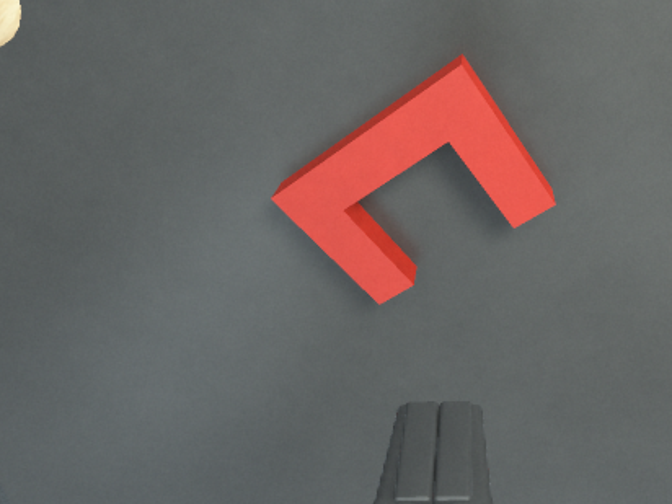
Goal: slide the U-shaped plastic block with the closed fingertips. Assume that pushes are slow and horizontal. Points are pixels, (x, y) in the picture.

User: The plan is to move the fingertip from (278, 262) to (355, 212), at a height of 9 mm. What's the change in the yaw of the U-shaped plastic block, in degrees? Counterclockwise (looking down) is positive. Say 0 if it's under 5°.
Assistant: 0
